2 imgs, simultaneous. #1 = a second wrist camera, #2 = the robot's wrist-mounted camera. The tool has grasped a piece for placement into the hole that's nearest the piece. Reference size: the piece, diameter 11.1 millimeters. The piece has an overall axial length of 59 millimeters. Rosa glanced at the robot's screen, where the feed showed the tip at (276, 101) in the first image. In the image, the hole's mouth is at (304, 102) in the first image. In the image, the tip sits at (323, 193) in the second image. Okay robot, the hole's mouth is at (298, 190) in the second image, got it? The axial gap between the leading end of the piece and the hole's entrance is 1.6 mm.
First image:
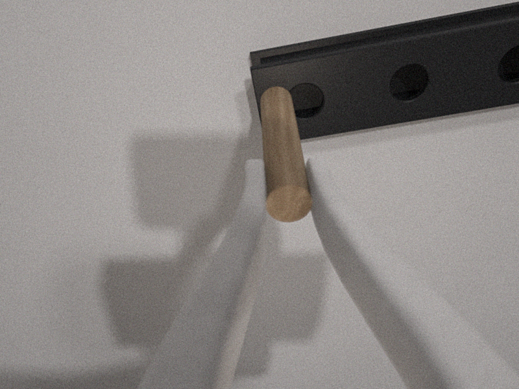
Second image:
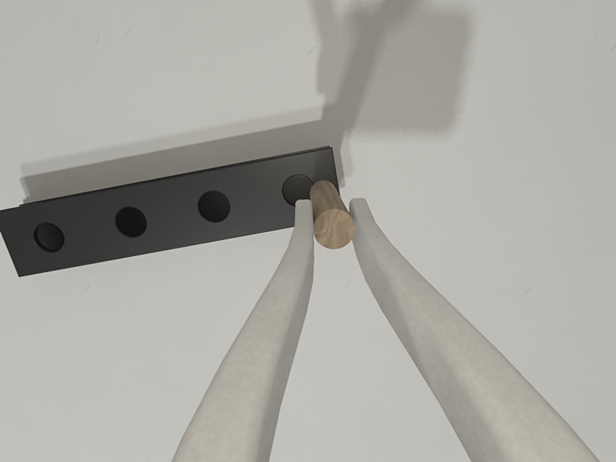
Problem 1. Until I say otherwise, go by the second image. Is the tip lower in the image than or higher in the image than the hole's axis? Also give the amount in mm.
Lower, 1 mm
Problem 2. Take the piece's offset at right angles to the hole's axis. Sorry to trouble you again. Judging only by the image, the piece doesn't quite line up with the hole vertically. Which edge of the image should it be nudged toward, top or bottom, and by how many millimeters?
Top, 1 mm
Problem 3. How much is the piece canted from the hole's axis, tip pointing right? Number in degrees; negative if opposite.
0
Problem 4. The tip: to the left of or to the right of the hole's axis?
Right
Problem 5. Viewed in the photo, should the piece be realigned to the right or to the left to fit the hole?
Left
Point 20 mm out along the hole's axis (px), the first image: (311, 127)
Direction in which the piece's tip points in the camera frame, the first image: [-0.02, -0.59, 0.81]
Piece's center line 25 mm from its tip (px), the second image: (326, 204)
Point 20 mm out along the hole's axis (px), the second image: (297, 199)
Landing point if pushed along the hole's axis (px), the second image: (323, 193)
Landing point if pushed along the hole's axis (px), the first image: (275, 99)
